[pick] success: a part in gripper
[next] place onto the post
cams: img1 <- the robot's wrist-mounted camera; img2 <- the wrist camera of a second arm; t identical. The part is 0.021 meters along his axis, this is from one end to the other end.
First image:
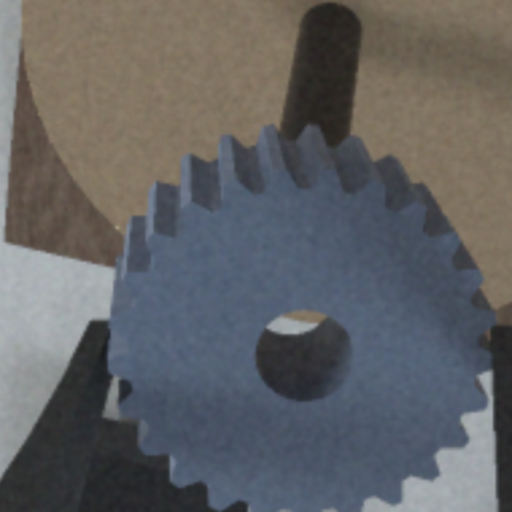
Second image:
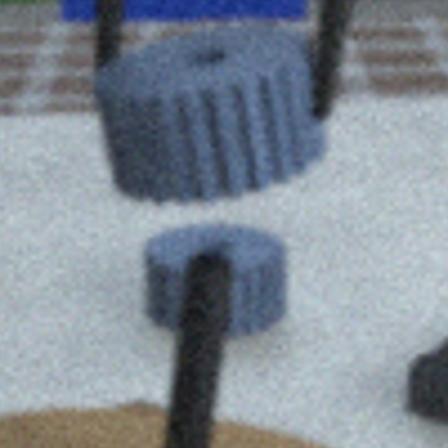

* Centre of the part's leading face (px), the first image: x=290, y=293
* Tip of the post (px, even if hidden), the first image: x=302, y=218
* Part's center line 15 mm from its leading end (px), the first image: x=300, y=338
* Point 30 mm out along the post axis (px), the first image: x=280, y=370
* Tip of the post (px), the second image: x=212, y=253
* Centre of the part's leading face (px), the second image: x=219, y=162
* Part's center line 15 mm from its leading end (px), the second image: x=205, y=88
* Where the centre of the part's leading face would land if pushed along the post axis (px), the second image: x=207, y=254
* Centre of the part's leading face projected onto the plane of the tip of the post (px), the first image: x=303, y=205
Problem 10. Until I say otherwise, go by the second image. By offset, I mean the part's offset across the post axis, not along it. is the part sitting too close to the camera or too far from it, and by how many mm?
too close to the camera, 2 mm
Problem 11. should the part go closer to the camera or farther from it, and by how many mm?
farther from the camera, 2 mm
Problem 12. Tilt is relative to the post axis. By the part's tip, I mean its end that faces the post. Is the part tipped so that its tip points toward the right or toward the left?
Its tip points toward the right.
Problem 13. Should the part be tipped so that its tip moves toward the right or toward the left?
Its tip should move toward the left.
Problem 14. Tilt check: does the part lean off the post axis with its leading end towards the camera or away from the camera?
Away
